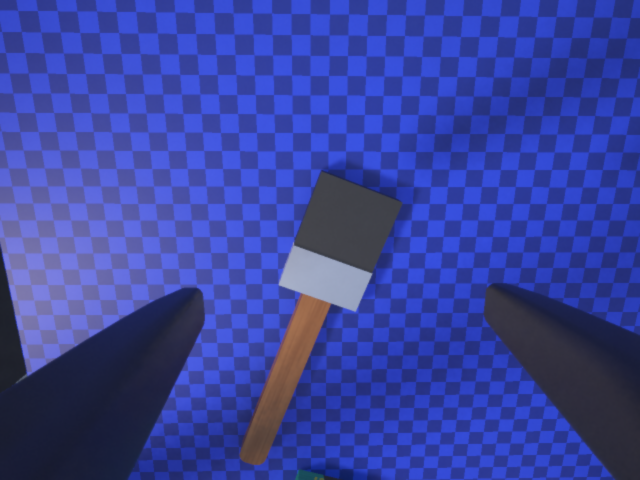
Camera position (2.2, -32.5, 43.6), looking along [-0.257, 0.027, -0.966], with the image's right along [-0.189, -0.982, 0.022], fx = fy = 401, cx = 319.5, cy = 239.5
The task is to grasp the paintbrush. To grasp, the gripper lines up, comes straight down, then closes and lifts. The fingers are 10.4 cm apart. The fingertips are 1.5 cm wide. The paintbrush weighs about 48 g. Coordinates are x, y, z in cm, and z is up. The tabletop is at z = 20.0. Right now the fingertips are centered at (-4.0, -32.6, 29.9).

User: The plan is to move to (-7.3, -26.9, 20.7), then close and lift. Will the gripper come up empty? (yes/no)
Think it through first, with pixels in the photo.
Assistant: Open fingertips: (166, 308) and (335, 305)
Their height above the table: 0.7 cm
Way in: a finger hits the paintbrush at (344, 307).
Answer: yes

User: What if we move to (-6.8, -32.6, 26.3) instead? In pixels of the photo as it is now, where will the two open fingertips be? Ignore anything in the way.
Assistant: (239, 328) and (458, 325)

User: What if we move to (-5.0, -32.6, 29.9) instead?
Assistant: (211, 330) and (486, 325)
